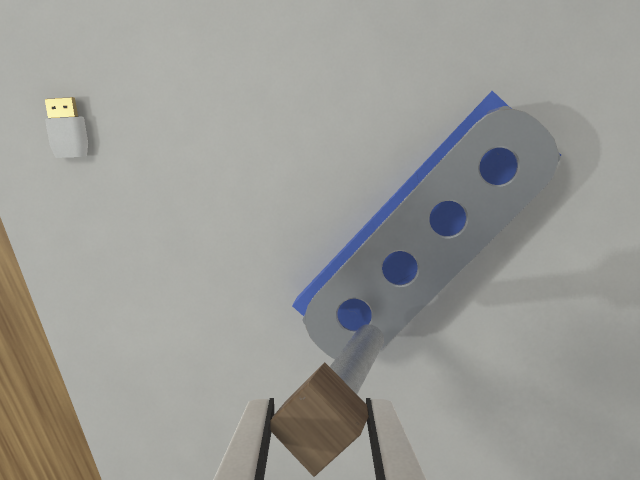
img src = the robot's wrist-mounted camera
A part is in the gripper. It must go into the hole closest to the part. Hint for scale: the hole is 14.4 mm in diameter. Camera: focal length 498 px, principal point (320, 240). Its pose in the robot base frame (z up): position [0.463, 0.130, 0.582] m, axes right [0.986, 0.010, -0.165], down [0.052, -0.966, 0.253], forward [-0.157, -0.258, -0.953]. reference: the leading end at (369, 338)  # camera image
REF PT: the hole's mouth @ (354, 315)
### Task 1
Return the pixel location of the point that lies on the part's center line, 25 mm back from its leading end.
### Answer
(355, 360)

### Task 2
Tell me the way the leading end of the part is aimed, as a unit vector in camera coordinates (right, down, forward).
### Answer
[0.29, -0.11, 0.95]

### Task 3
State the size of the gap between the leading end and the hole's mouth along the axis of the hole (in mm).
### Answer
18.3

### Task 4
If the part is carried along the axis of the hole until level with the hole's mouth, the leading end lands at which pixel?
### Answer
(369, 321)

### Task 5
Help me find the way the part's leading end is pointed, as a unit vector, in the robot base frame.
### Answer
[0.13, -0.13, -0.98]

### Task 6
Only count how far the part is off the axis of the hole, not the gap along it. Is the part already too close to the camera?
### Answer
No

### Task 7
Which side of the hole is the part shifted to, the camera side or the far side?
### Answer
The far side, 2.2 mm.

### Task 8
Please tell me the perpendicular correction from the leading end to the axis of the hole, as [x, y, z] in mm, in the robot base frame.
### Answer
[-6.5, 2.3, 0.2]

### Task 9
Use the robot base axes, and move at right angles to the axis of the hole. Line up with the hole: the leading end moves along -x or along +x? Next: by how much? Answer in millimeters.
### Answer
6.5 mm -x

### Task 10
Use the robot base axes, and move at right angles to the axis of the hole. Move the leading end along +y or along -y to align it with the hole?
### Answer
+y

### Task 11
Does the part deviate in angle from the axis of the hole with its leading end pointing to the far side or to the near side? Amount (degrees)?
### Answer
3 degrees to the far side

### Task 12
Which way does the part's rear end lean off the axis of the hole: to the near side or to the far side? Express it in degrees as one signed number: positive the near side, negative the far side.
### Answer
3

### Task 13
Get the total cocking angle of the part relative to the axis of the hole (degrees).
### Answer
11
